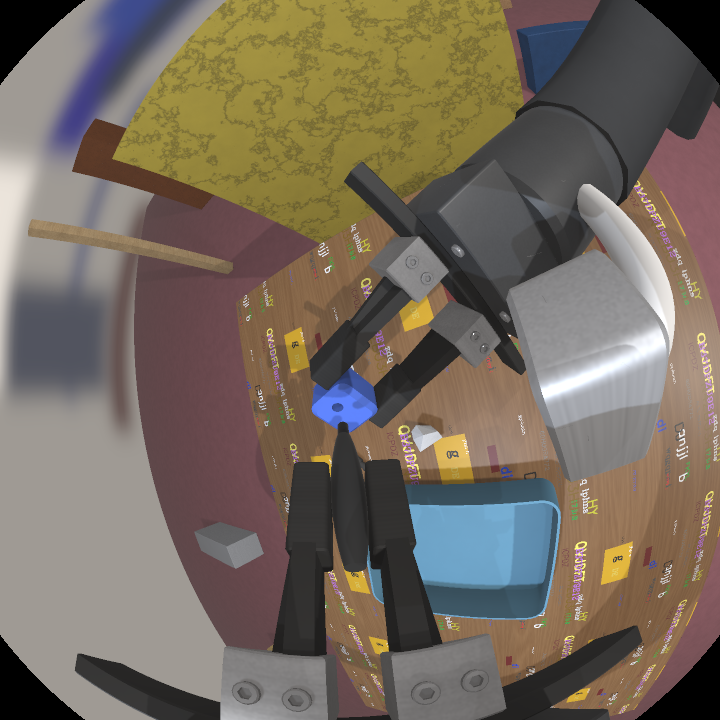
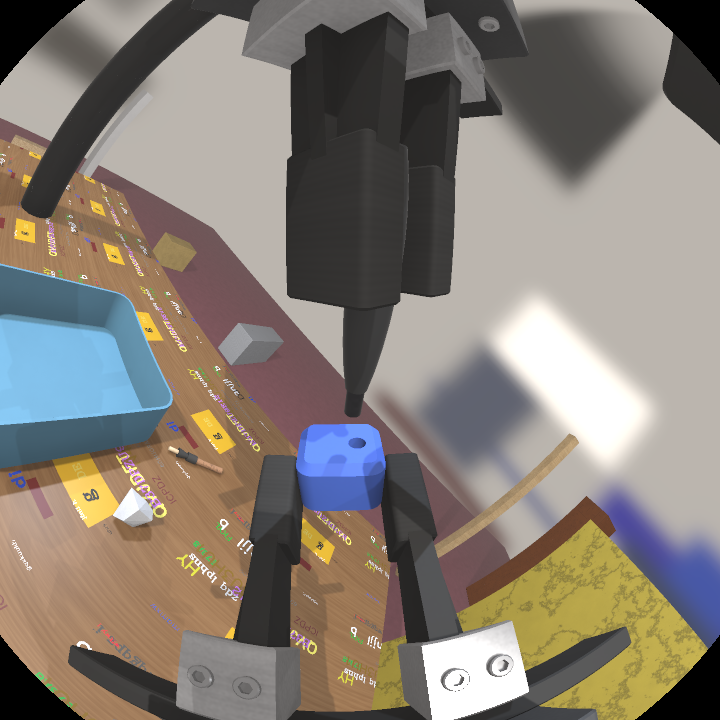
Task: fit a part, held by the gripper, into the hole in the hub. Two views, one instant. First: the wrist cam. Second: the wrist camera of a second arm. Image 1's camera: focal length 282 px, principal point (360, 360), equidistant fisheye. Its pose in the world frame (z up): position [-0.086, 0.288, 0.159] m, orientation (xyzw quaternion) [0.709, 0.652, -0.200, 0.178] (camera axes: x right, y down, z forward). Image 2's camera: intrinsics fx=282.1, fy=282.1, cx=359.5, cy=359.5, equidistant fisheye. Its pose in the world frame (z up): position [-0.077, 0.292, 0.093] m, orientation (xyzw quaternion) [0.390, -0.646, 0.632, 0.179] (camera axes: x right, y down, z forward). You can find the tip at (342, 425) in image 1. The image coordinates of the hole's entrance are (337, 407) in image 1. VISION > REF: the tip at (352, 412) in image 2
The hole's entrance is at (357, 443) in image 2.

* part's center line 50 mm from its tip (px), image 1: (352, 543)
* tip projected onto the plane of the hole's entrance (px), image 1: (342, 407)
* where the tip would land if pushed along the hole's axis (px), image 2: (352, 446)
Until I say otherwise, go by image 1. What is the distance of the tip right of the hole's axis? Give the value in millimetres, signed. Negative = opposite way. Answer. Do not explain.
2
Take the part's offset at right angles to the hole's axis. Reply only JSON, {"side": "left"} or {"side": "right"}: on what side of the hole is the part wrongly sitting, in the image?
{"side": "right"}
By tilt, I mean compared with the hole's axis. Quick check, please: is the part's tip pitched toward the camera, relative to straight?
No
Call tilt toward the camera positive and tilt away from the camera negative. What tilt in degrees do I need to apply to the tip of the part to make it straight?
+10°
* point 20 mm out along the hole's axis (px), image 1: (337, 445)
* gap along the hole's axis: 11 mm
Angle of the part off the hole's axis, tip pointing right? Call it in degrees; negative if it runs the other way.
-1
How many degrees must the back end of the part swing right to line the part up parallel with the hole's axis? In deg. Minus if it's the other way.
-1
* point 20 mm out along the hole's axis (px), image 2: (358, 373)
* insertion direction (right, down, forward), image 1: [-0.06, -0.51, 0.86]
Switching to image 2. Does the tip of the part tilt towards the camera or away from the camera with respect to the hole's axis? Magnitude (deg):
away, 8 degrees
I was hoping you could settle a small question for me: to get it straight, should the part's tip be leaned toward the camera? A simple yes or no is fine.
Yes
